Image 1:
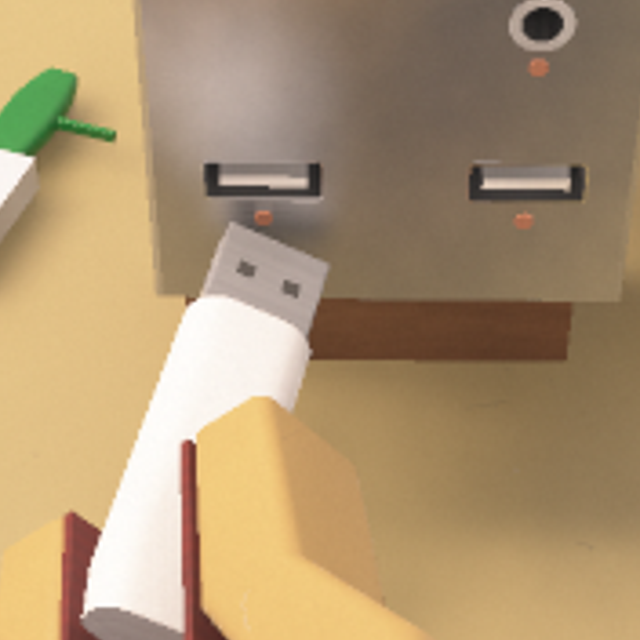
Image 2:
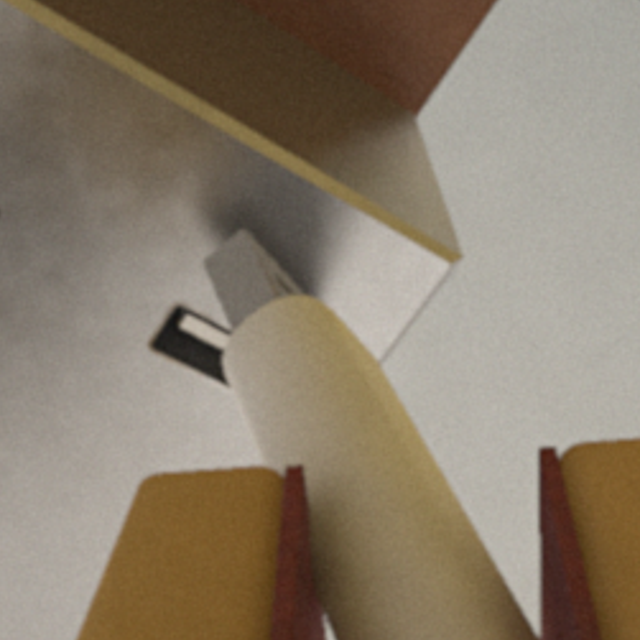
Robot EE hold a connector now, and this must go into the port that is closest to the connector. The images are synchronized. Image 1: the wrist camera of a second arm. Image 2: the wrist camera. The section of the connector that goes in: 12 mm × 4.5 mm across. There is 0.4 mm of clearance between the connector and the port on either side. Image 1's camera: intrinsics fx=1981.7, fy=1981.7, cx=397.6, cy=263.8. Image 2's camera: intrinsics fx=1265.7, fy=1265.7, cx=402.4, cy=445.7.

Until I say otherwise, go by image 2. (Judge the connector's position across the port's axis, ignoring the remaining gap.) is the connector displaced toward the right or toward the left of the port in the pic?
toward the right
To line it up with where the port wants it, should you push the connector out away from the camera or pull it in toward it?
Push out
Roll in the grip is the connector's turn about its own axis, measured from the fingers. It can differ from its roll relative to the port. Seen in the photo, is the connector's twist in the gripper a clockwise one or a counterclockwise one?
It's a counterclockwise twist.
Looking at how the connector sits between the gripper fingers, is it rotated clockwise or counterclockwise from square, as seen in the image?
Counterclockwise
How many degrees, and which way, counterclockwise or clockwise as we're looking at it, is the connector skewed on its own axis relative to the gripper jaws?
29 degrees counterclockwise
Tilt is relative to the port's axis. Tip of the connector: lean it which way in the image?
Right
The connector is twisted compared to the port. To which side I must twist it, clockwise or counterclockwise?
Counterclockwise
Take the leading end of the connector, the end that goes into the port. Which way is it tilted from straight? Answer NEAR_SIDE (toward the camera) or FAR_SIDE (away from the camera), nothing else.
NEAR_SIDE
